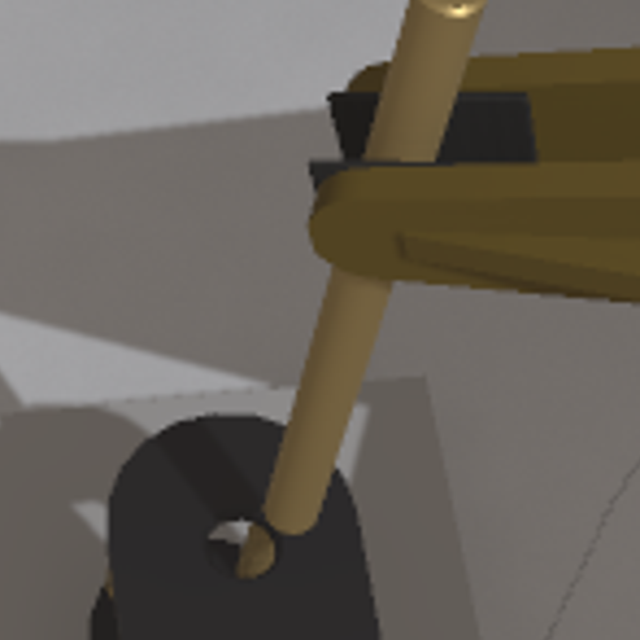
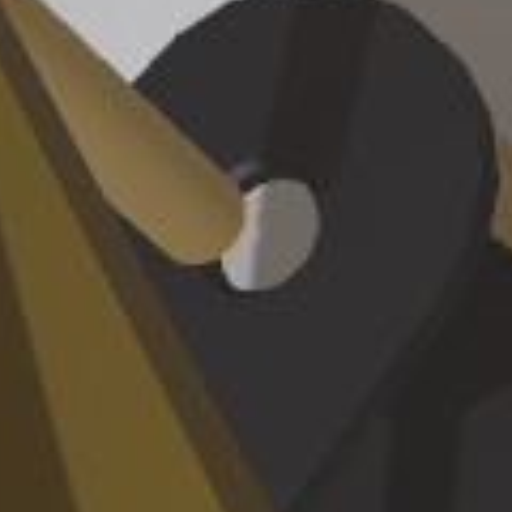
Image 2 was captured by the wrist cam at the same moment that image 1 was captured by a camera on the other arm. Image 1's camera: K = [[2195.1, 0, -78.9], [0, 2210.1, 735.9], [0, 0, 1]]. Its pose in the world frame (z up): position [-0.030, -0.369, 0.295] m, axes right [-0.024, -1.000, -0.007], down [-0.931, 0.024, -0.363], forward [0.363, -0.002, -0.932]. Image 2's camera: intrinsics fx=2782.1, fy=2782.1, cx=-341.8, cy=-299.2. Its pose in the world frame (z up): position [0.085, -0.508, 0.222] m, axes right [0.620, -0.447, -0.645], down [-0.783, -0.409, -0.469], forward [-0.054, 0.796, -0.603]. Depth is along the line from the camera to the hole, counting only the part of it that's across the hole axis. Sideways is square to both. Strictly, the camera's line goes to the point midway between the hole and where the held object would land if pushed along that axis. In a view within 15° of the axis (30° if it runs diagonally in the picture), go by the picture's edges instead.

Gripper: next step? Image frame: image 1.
Swing the gripped object's tail end 5° towards the camera, pivoting on its tip. Shift the gripped object 3.9 mm left. Then push it straight in.
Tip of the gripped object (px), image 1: [290, 512]
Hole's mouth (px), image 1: [242, 542]
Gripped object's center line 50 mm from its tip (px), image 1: [390, 185]
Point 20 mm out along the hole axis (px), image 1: [268, 452]
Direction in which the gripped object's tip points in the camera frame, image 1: [-0.02, 0.45, 0.89]
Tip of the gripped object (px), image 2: [204, 221]
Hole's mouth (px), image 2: [256, 226]
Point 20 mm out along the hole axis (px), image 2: [71, 98]
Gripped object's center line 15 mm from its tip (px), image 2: [78, 106]
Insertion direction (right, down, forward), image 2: [0.64, 0.47, 0.60]
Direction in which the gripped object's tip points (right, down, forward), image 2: [0.57, 0.53, 0.63]
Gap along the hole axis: 8.9 mm
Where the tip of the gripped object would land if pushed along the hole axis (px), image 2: [283, 275]
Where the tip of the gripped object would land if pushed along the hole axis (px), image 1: [277, 551]

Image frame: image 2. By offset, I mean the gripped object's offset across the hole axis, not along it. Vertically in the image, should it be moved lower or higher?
Higher

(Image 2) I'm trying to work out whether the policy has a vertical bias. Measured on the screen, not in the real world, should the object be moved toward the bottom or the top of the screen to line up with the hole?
Top
